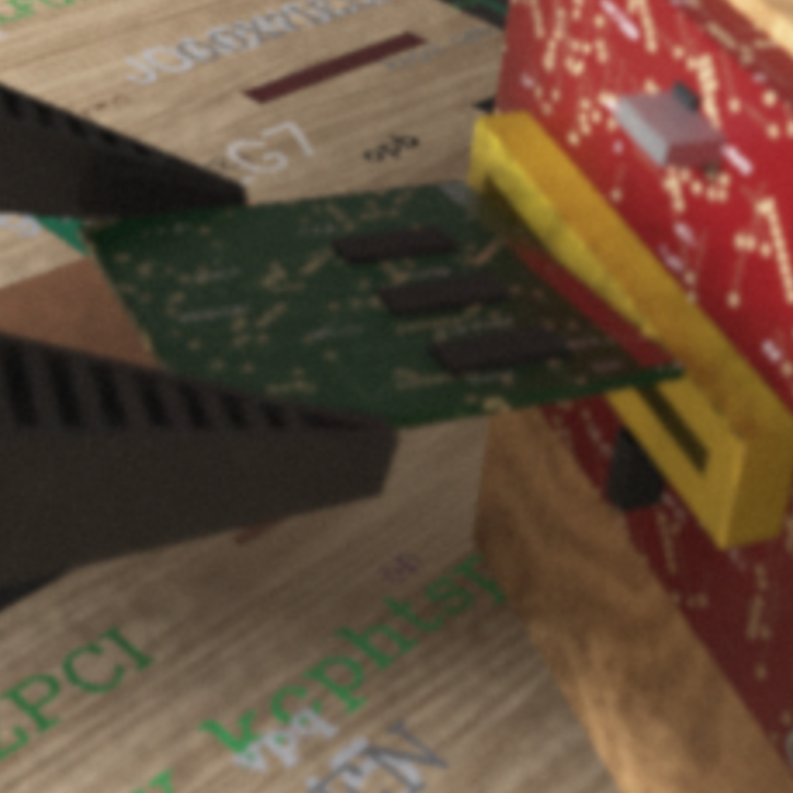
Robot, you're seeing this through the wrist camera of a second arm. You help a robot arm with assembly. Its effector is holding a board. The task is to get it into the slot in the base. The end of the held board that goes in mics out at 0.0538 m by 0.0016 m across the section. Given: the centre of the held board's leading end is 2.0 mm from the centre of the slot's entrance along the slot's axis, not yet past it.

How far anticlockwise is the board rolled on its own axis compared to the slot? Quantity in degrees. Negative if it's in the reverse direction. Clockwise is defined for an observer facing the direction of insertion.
10

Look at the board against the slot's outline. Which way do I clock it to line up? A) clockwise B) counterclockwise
A

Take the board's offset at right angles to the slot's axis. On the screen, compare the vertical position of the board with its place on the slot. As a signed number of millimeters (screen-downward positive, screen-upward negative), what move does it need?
+4.6 mm

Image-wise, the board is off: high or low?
High
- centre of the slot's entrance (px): (583, 308)
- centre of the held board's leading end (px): (562, 268)
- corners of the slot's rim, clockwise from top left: (485, 169), (709, 451), (703, 480), (481, 194)
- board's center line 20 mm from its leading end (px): (392, 292)
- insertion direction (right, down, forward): [0.89, -0.05, 0.46]
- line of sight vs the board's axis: 64°
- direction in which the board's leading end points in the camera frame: [0.89, -0.05, 0.46]
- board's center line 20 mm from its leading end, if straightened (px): (392, 292)
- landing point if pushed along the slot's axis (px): (578, 266)
